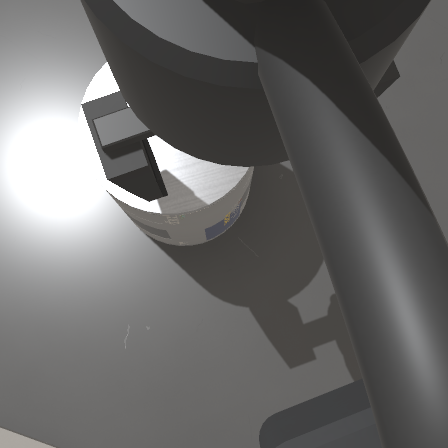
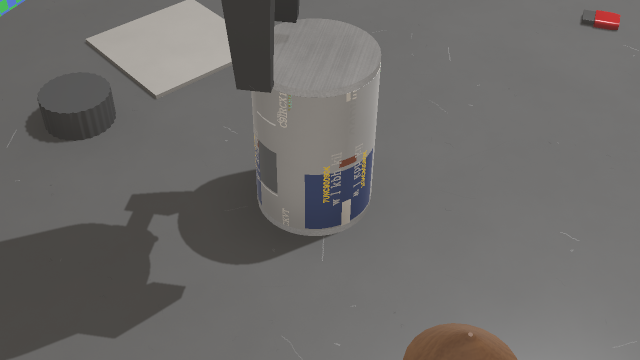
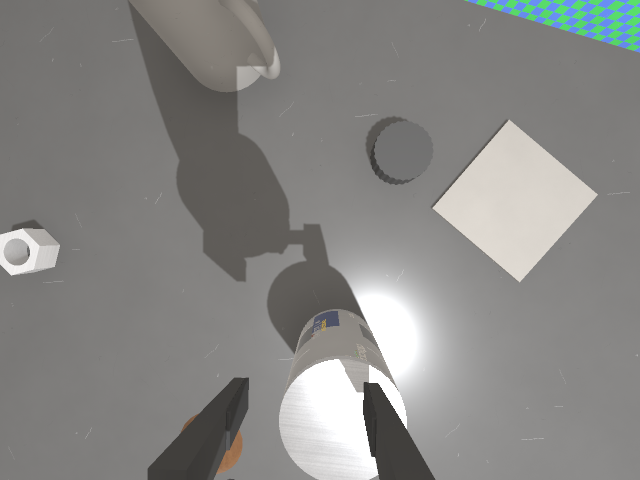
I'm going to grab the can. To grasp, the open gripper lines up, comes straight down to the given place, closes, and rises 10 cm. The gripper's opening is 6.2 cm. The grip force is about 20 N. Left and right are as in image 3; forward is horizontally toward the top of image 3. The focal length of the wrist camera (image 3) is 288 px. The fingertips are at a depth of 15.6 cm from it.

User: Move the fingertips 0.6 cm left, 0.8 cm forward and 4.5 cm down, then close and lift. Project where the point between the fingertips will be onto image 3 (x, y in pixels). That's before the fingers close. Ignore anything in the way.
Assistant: (301, 346)

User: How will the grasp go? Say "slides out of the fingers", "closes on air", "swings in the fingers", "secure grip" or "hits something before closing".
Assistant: hits something before closing

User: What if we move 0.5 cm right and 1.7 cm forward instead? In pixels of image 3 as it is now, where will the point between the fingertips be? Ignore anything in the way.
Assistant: (315, 363)

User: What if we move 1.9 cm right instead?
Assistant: (340, 395)

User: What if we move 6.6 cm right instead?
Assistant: (429, 397)

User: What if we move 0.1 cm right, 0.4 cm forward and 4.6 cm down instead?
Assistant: (312, 352)
